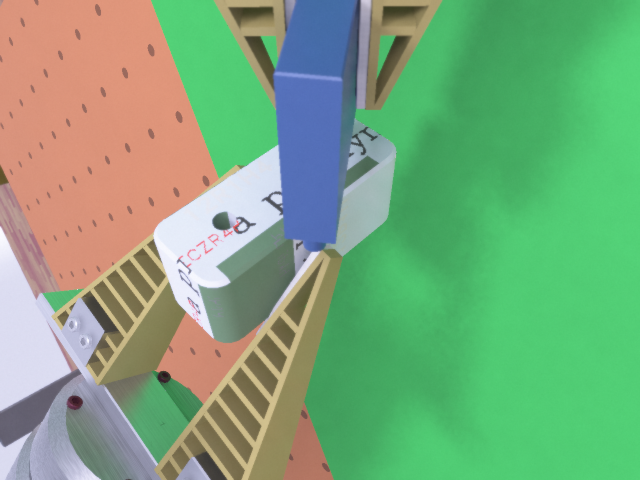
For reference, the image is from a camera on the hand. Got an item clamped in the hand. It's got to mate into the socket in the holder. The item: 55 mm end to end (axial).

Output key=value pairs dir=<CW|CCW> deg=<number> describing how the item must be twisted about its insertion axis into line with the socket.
dir=CW deg=37
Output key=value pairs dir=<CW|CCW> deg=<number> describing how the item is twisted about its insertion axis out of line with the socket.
dir=CCW deg=37
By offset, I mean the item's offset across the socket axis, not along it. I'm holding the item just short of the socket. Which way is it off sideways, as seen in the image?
Right.
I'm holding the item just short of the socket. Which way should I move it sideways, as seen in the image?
Left.
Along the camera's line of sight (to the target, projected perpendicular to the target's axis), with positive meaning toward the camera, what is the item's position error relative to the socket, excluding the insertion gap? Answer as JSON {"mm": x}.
{"mm": 3.7}
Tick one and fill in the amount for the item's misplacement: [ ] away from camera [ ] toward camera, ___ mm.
Toward camera, 3.7 mm
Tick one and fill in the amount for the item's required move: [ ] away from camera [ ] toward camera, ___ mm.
Away from camera, 3.7 mm
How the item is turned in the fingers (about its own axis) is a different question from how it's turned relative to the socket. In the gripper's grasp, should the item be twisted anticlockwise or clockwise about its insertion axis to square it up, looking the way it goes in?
Anticlockwise
